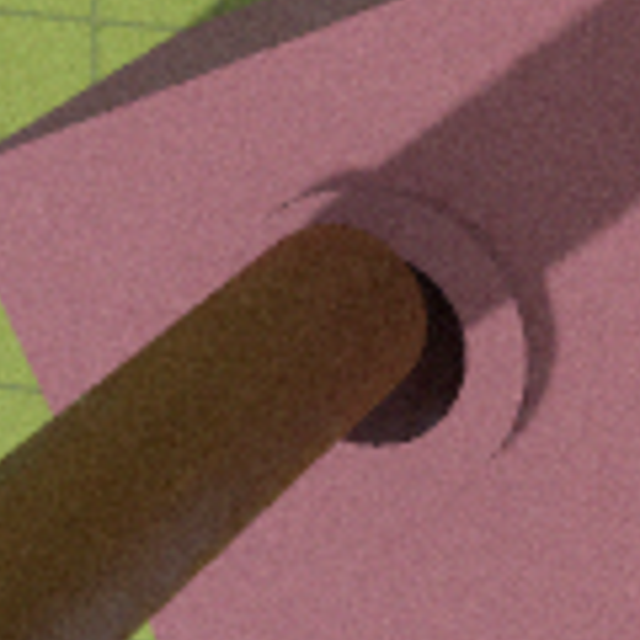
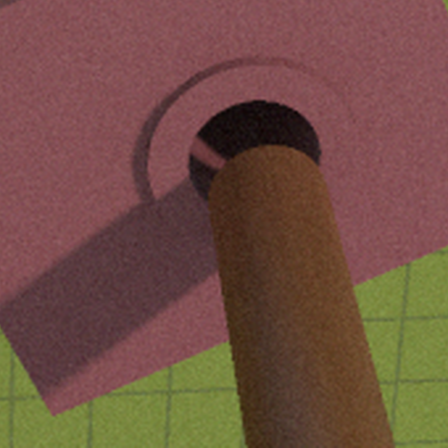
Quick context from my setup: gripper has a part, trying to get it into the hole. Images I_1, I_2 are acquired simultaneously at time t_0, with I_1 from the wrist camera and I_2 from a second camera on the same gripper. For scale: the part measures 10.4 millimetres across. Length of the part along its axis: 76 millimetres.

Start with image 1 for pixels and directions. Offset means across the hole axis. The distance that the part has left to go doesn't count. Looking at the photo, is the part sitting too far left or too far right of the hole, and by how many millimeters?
Too far left, 0.9 mm
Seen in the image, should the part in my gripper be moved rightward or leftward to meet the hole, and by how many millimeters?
Rightward, 0.9 mm
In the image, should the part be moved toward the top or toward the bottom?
Bottom
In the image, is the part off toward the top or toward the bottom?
Top
